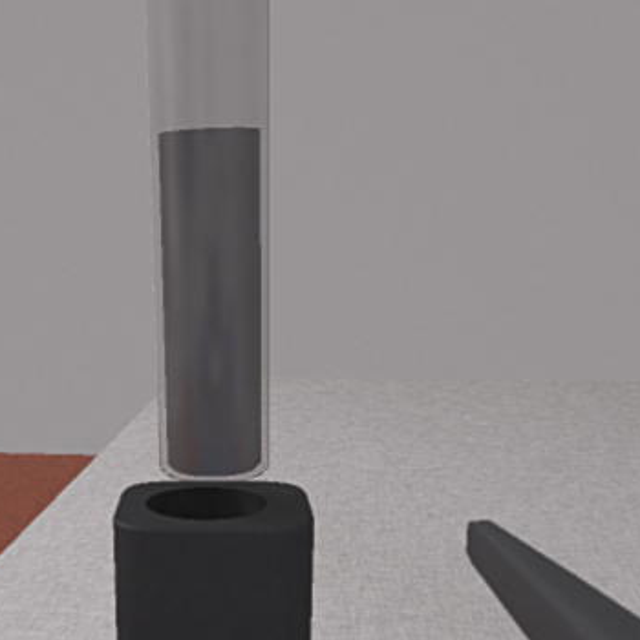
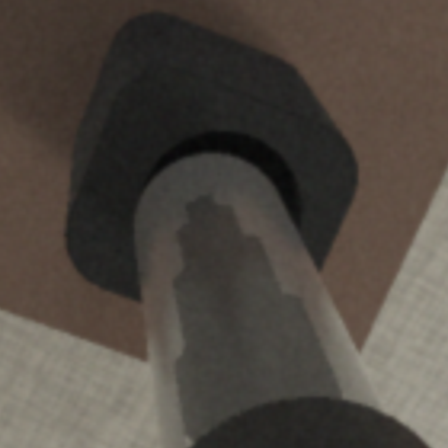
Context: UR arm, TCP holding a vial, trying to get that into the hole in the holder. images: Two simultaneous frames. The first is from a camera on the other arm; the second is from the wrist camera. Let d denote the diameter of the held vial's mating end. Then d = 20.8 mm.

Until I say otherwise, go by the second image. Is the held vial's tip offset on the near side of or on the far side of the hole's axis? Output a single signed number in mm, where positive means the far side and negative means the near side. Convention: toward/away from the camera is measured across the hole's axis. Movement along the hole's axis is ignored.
0.0

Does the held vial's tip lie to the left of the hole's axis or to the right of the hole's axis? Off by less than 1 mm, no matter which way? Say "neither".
Left

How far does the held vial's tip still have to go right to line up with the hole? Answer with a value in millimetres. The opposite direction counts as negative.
2.0

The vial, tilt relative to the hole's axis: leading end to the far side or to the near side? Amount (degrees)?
0°

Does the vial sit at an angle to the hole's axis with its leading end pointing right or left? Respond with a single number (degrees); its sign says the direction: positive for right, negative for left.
-1
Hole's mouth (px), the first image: [205, 502]
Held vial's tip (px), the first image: [214, 470]
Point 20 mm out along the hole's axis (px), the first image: [205, 399]
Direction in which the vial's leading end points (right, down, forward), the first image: [0.04, 0.96, 0.27]
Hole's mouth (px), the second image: [220, 211]
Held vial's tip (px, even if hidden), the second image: [209, 226]
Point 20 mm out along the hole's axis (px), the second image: [231, 251]
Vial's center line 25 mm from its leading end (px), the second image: [225, 280]
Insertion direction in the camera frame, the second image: [-0.02, -0.36, 0.93]
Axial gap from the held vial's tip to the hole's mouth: 6.0 mm
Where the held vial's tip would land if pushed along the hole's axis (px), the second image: [206, 215]
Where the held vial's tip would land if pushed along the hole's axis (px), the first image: [214, 500]
